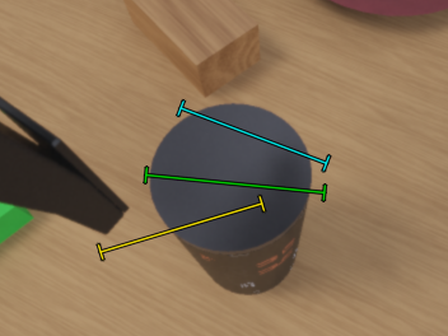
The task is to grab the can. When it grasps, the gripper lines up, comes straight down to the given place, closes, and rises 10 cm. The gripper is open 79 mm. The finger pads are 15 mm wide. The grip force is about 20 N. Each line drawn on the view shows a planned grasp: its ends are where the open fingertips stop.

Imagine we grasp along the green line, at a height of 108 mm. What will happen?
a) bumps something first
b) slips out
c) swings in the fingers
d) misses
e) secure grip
e
